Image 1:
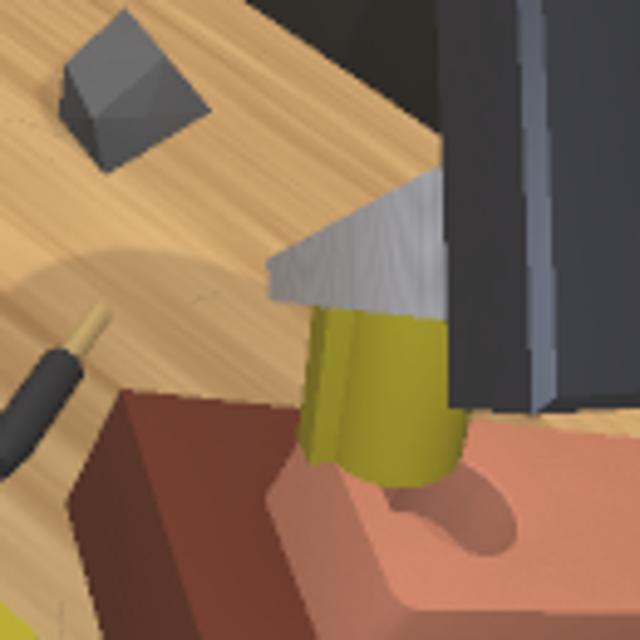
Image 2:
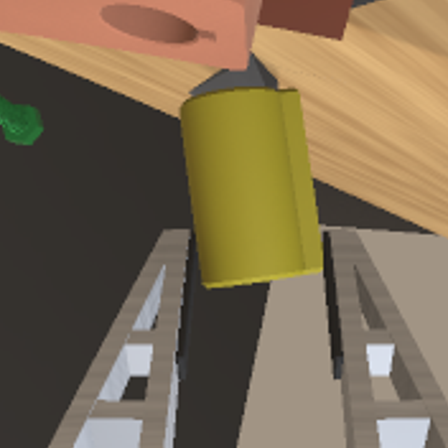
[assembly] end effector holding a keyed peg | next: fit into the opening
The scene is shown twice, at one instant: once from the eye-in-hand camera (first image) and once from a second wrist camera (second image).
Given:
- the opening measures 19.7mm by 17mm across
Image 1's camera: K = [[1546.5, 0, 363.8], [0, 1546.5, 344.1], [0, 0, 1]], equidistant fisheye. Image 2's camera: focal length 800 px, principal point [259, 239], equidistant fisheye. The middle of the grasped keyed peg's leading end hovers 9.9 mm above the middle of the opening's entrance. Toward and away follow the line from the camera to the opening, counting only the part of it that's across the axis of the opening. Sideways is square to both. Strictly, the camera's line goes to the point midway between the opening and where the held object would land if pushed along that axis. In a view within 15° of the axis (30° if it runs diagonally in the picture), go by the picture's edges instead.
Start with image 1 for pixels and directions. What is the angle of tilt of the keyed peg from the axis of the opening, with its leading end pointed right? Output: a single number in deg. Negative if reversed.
17
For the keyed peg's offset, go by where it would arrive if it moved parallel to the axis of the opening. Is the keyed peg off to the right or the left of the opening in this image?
The left
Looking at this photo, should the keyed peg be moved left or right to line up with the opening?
It should be moved right.
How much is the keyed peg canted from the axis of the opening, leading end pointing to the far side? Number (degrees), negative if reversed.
11
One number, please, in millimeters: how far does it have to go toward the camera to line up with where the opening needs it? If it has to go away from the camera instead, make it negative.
-11.7 mm
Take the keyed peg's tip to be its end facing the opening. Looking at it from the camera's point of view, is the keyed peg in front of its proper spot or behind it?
front
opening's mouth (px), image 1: [461, 502]
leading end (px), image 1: [392, 442]
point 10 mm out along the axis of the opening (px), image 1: [499, 448]
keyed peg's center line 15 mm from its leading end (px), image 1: [408, 344]
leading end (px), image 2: [229, 98]
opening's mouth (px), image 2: [148, 26]
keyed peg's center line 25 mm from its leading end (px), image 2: [251, 251]
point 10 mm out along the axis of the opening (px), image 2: [133, 81]
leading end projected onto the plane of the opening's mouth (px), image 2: [242, 42]
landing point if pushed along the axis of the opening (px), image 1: [355, 497]
